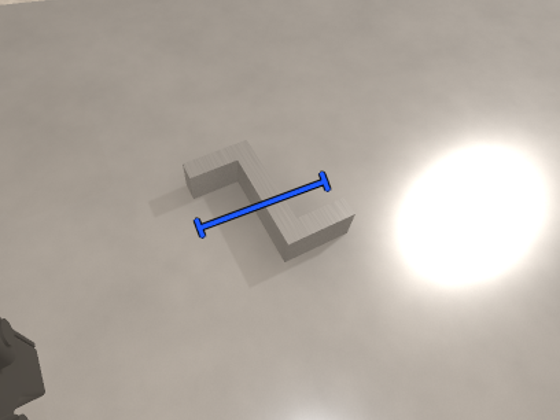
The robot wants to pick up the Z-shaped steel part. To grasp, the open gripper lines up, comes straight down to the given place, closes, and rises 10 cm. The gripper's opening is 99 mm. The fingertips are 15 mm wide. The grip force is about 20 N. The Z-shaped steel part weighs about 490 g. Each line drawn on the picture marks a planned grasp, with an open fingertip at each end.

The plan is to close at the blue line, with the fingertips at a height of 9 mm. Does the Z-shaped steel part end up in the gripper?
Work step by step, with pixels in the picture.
Open fingertips: [199, 228] and [324, 181]
Way in: clear.
The fingers overlap it by 18 mm from their tips.
Width at the pads: 14 mm
Once gripped, the pads press on it head-on.
Weight: about 490 g
Center of mass: [264, 198], 2 mm horizontally from the middle of where it's gripped
The pads can hold that.
Answer: Yes.
